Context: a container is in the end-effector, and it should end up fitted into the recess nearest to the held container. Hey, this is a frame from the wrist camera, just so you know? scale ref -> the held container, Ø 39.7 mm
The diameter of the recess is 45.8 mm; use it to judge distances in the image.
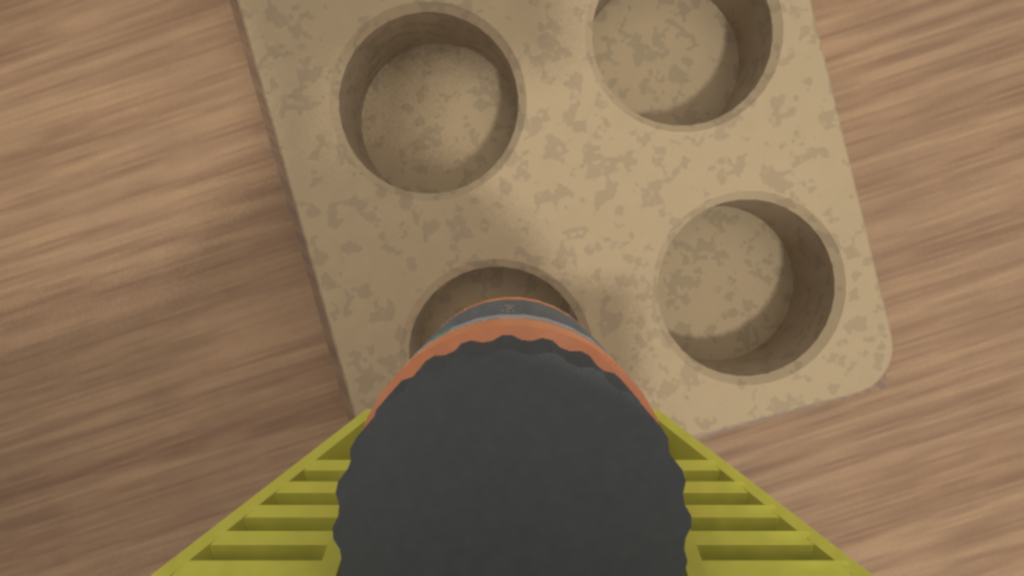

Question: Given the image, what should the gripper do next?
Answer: Shift the container 3.9 mm left and 2.2 mm up in the image. Then push it straight in.
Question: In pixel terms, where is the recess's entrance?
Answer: (496, 355)
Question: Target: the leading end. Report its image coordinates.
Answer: (511, 393)
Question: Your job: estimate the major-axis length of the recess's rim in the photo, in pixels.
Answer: 178 px
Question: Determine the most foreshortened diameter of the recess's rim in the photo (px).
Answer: 176 px
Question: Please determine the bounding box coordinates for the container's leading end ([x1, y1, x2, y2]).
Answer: [425, 307, 598, 478]
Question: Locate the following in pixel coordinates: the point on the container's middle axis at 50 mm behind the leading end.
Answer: (511, 469)
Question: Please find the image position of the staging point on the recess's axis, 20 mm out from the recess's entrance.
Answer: (494, 368)
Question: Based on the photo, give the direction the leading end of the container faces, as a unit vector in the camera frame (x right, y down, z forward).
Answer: [0.00, -0.05, 1.00]
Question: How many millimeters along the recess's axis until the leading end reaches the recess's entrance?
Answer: Hard to tell from nearly end-on: probably 31 to 50 mm. A side view would help.
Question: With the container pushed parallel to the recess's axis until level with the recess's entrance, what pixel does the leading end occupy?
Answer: (511, 364)
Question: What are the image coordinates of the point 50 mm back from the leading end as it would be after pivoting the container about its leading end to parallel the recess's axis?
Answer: (511, 469)
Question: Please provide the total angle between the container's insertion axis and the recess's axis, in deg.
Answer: 0.0°
